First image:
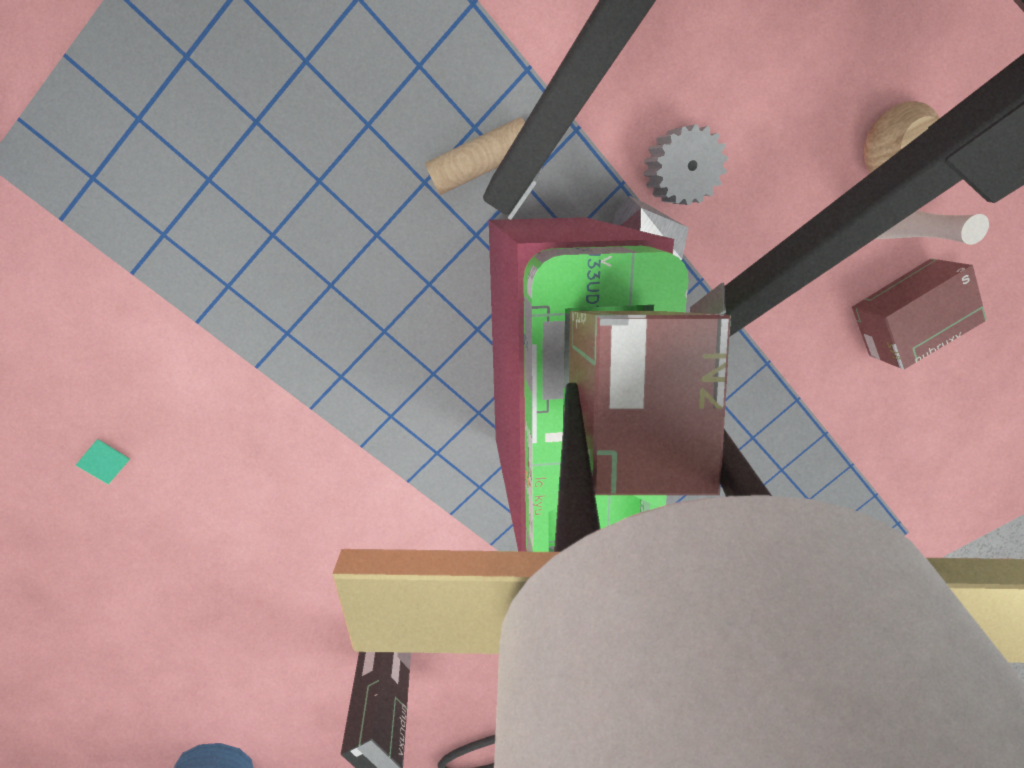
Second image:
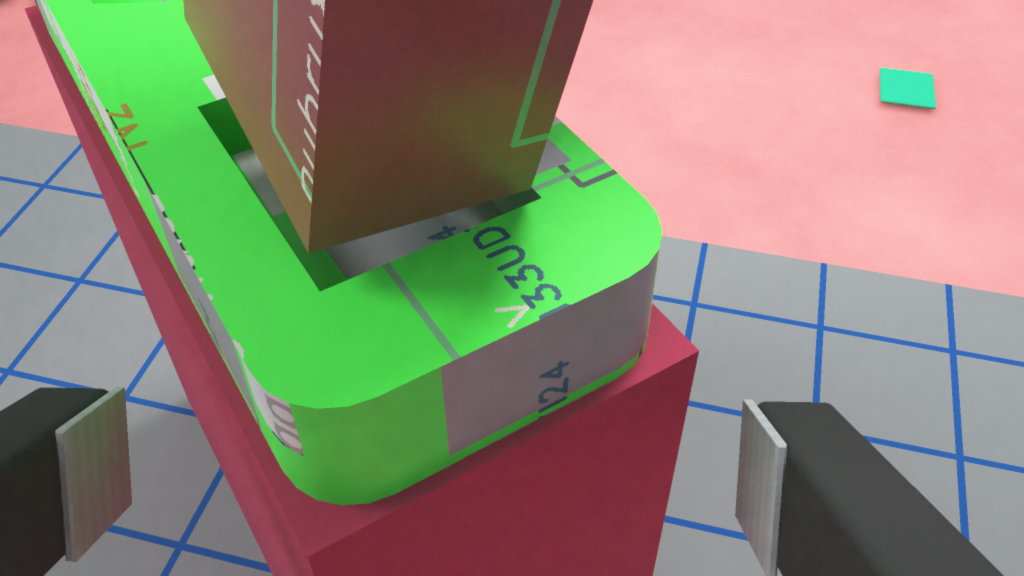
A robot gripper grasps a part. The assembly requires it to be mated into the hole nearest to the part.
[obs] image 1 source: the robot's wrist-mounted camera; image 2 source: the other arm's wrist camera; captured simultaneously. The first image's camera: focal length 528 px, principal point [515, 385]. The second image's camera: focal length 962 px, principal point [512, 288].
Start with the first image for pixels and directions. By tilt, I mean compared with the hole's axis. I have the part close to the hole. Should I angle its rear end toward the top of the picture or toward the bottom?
Bottom
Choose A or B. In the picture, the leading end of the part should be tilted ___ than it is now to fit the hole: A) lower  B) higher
B
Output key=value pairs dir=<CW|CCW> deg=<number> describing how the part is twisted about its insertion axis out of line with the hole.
dir=CW deg=2
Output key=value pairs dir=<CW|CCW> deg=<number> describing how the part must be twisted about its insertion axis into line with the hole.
dir=CCW deg=2
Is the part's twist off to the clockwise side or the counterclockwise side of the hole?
clockwise
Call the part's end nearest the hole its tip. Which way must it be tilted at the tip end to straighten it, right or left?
left
